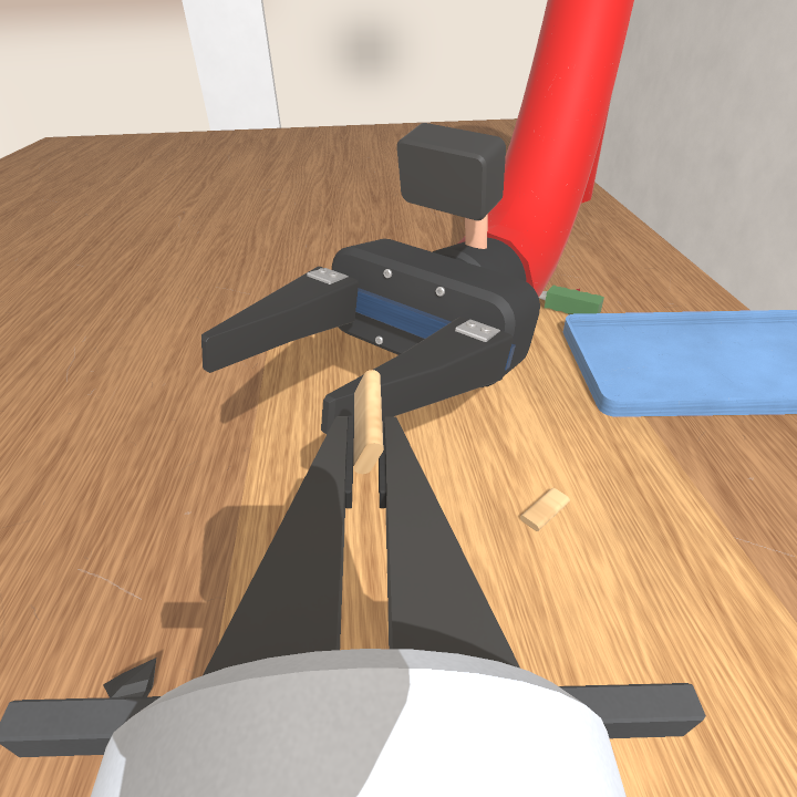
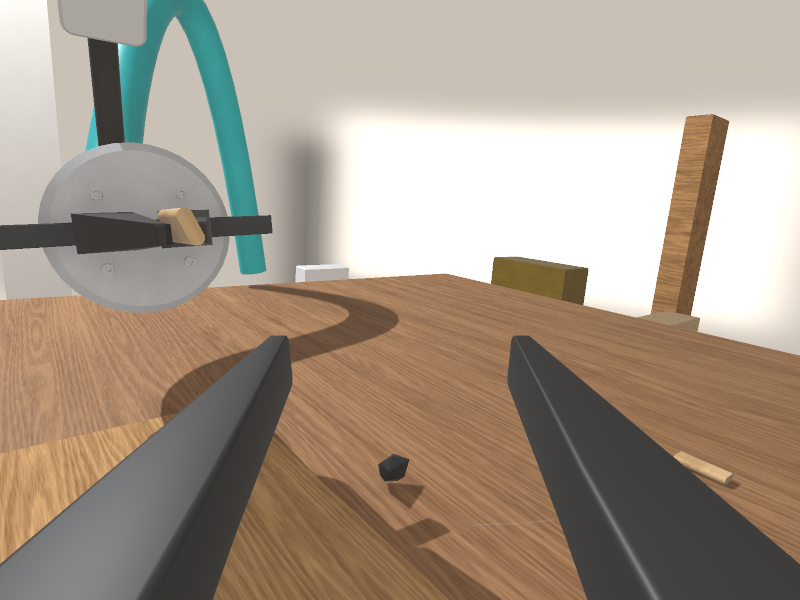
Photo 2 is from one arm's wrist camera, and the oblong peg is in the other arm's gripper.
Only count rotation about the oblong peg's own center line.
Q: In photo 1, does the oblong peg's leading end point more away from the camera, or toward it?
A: Away
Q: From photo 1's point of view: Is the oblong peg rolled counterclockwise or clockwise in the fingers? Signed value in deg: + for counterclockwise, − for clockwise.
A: -22
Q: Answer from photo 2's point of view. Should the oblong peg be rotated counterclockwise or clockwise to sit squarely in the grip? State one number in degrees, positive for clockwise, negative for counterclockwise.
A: 22
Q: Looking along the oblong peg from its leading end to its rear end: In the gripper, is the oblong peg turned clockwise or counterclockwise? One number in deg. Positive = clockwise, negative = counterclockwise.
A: -22
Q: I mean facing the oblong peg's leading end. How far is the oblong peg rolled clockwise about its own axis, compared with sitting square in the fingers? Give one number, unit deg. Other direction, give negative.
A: -22
